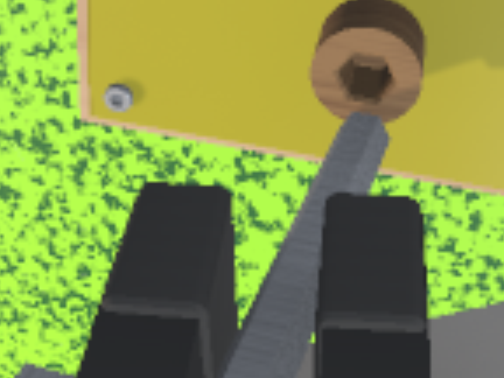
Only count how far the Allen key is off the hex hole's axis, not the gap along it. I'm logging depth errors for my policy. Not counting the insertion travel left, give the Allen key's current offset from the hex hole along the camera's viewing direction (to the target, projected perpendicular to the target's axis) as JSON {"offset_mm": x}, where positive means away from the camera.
{"offset_mm": 8.1}

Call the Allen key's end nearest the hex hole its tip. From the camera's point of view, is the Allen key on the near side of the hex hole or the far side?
The far side.

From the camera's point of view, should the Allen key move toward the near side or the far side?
Toward the near side.

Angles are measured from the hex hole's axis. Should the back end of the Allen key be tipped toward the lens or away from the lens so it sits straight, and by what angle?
Away from the lens, 2.1°

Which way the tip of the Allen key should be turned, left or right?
It should be turned to the left.

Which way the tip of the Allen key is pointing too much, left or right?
It points too much to the right.

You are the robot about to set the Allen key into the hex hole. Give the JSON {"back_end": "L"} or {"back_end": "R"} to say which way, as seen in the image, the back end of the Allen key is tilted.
{"back_end": "L"}
